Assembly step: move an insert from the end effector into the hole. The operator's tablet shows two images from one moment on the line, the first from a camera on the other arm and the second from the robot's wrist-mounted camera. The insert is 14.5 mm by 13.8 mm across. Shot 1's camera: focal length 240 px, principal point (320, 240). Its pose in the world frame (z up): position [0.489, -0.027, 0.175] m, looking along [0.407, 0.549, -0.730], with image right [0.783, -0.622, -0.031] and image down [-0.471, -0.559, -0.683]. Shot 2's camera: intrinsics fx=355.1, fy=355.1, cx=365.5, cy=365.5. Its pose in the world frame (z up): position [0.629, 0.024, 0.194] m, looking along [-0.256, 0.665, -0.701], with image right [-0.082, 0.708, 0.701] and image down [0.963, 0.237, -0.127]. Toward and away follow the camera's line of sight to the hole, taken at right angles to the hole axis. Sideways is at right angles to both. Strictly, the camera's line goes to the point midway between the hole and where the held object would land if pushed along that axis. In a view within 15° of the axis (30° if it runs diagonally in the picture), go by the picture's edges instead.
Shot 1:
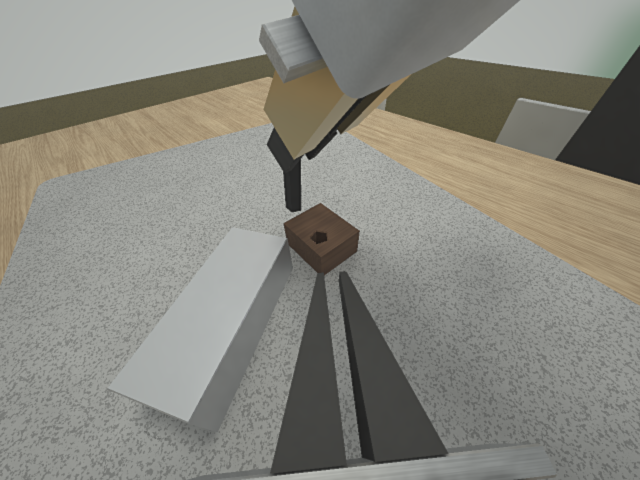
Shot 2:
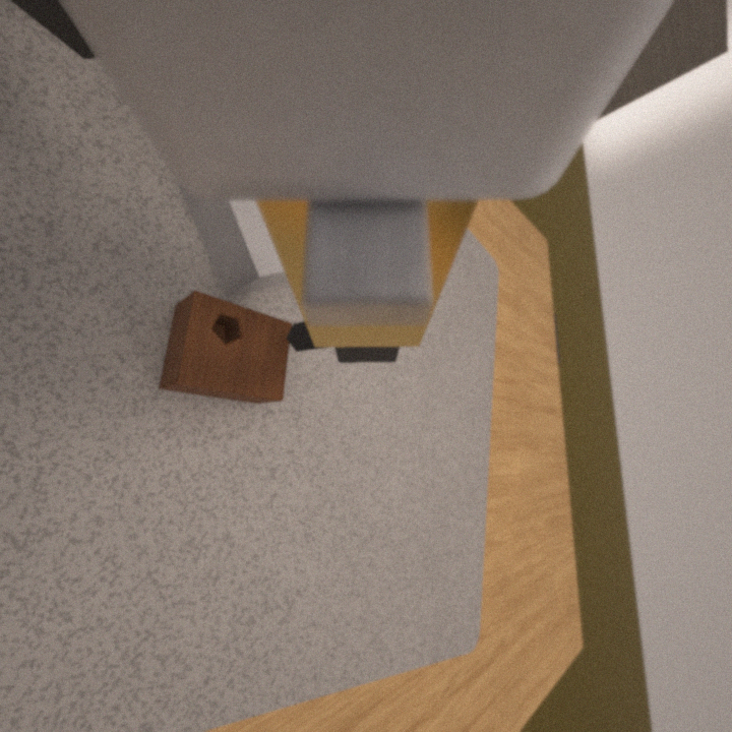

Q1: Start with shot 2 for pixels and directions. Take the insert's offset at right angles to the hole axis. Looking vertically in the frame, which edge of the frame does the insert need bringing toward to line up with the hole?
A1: The top edge
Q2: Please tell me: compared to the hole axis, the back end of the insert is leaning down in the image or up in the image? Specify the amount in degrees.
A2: 4° down
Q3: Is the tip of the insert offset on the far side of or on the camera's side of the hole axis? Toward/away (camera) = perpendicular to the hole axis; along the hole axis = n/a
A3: far side
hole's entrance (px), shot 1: (319, 236)
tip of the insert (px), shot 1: (294, 208)
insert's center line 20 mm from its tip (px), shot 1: (293, 188)
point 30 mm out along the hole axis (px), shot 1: (318, 209)
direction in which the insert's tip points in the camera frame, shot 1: [-0.04, 0.72, 0.70]
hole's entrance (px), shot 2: (228, 328)
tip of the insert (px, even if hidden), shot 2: (297, 337)
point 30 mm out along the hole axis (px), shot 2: (258, 314)
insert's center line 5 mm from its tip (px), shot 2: (303, 336)
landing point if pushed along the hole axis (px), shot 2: (284, 342)
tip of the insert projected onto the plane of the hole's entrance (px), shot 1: (296, 218)
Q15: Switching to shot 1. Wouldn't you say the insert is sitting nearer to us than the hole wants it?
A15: No
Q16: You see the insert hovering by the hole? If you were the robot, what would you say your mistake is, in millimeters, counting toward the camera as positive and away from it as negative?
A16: -25.3 mm
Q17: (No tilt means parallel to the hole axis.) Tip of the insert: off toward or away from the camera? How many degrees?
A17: Toward, 2°
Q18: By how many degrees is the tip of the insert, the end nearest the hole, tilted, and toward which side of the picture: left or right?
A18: 4° to the left
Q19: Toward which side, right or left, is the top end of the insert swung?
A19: right
